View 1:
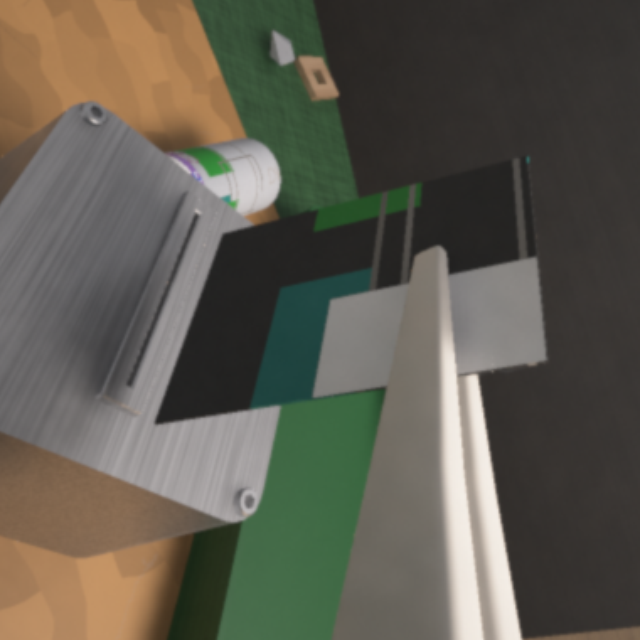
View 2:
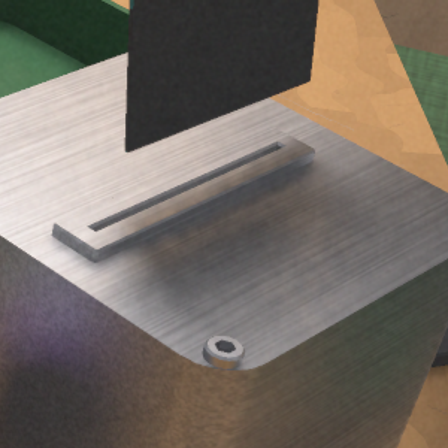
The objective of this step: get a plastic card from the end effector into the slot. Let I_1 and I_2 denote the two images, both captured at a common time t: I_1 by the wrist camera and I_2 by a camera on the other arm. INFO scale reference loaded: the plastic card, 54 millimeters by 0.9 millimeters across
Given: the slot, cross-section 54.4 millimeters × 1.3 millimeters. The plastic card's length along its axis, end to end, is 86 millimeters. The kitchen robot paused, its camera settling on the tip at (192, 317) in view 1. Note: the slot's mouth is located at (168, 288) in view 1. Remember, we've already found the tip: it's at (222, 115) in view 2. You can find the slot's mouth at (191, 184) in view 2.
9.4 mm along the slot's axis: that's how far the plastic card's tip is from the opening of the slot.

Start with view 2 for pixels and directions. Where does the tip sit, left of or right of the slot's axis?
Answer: right
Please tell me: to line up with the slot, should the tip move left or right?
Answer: left
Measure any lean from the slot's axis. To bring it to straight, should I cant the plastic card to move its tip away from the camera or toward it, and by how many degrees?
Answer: Tip away from the camera, 8°
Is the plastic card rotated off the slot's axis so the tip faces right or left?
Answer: right
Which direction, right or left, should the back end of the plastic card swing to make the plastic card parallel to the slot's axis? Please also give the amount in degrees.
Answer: right, 10°
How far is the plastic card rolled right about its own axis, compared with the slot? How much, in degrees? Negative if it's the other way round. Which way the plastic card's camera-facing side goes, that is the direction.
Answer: 0
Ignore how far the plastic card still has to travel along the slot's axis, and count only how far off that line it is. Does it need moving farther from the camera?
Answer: No.
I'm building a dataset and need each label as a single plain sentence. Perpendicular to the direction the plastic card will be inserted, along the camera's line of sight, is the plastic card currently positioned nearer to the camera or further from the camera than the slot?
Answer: It is positioned further from the camera.
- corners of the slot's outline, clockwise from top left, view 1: (195, 213), (199, 216), (134, 382), (129, 380)
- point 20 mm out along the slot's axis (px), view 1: (222, 262)
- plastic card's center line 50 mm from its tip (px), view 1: (378, 278)
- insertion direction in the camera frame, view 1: [-0.83, 0.38, 0.40]
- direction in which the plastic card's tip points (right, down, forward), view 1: [-0.93, 0.23, 0.28]
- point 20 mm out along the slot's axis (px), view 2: (215, 83)
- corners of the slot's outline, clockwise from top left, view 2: (94, 224), (274, 144), (279, 147), (99, 228)
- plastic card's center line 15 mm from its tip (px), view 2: (228, 32)
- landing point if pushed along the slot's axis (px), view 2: (211, 160)
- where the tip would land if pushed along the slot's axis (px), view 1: (167, 329)
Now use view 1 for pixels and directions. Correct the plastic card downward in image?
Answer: No
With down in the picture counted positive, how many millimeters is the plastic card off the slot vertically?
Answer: 9 mm
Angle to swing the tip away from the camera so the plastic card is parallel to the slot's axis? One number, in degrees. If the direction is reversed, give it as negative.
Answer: +7
